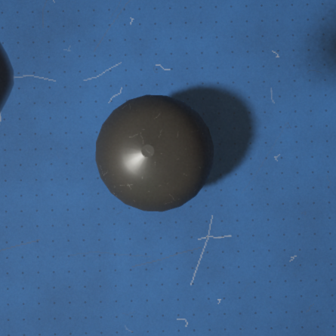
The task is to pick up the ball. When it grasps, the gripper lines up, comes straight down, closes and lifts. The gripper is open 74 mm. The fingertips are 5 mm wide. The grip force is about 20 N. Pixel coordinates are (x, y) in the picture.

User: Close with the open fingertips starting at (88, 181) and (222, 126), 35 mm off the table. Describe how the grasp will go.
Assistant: It's held firmly, and lifts cleanly.
